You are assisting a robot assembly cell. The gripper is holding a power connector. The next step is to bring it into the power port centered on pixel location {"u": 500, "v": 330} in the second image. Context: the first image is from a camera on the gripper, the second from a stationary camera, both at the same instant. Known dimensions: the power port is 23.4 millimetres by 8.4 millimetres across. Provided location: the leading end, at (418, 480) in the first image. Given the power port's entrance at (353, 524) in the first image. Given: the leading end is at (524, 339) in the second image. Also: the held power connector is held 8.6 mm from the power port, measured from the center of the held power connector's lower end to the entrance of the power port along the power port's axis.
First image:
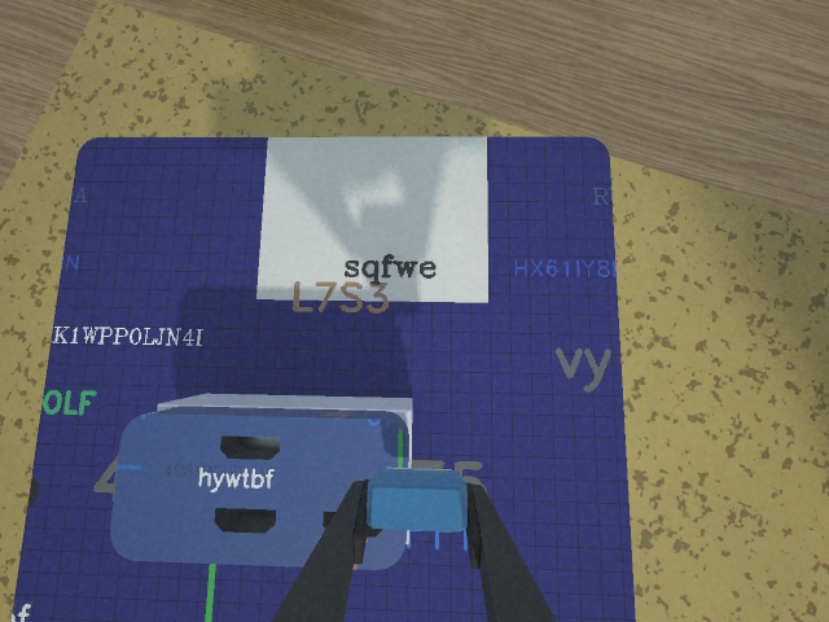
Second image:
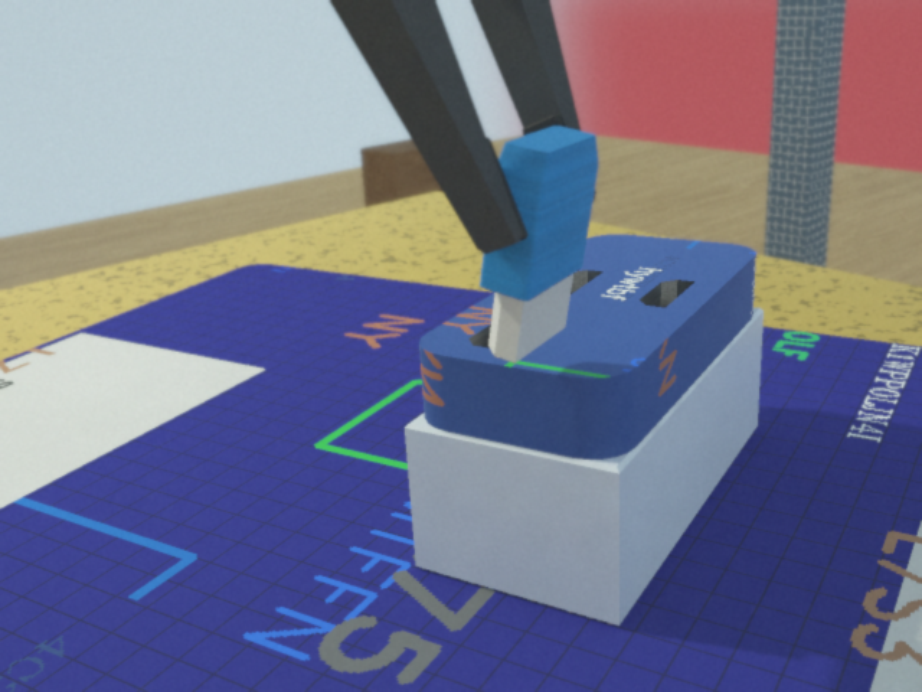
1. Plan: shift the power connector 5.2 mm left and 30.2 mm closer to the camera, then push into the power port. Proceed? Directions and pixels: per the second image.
No. That move goes the wrong way. Tilt the power connector's back end 9 deg left and 4 deg farther from the camera, pivoting on its leading end. Shift the power connector 5.2 mm left and 30.2 mm farther from the camera. Then push it straight in.
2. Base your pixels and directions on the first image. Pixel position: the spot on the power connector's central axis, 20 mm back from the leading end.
(417, 491)
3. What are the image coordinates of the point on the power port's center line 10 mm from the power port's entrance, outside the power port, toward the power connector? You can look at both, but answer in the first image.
(348, 537)
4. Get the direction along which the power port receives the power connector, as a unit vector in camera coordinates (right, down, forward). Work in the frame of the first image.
[0.03, 0.13, 0.99]
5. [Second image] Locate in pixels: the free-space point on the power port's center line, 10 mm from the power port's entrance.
(498, 290)
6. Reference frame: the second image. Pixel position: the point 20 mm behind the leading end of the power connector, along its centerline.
(536, 249)
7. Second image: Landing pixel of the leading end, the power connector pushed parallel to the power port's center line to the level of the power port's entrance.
(525, 377)
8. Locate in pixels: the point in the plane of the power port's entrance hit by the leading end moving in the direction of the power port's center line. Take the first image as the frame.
(418, 472)
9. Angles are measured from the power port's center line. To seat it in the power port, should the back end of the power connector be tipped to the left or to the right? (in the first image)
right
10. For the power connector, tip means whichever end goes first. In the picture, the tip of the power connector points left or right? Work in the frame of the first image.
right
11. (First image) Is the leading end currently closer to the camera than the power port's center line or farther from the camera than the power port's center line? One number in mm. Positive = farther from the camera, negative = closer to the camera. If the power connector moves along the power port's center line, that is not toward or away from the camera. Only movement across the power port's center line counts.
-23.5
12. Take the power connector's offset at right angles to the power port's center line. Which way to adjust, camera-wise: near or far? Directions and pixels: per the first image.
Far.
